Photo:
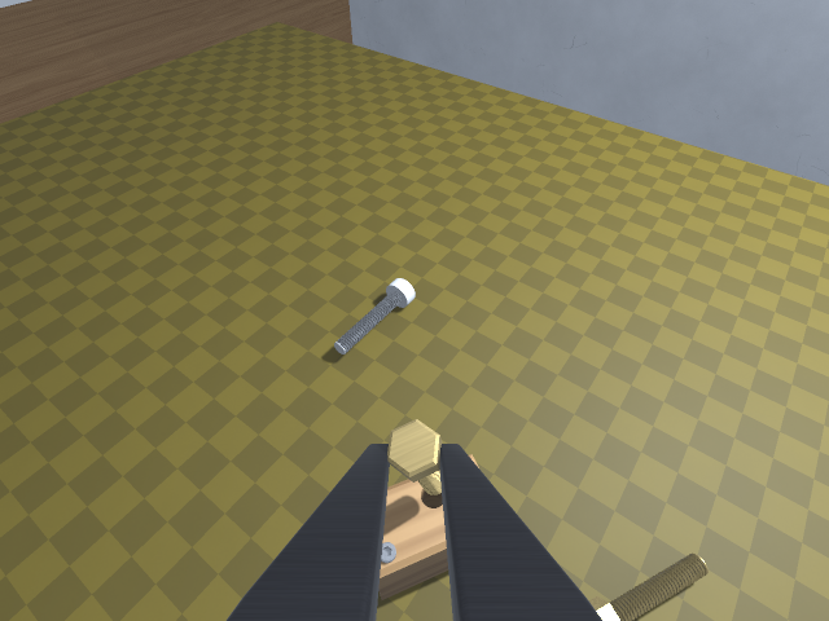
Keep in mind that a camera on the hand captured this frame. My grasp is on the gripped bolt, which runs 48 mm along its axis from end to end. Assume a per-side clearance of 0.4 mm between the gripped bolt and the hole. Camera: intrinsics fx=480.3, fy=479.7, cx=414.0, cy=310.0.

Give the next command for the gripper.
Tilt the gripped bolt's top 7.1° to the right and 12.7° away from the viewer, pivoting on its tip. Then slide it straight in.
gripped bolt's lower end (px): (434, 483)
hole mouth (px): (433, 495)
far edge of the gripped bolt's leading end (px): (434, 471)
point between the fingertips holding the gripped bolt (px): (414, 452)
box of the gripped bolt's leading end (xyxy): [422, 471, 445, 495]
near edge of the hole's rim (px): (432, 508)
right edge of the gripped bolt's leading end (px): (445, 484)
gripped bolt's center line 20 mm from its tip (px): (426, 470)
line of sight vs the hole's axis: 20.8°
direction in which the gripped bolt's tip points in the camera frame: [0.15, 0.49, 0.86]
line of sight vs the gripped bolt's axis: 11.8°
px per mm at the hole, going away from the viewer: 2.9
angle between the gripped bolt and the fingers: 43.1°
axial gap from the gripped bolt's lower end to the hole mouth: 10.7 mm
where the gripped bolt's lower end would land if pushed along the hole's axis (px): (433, 495)
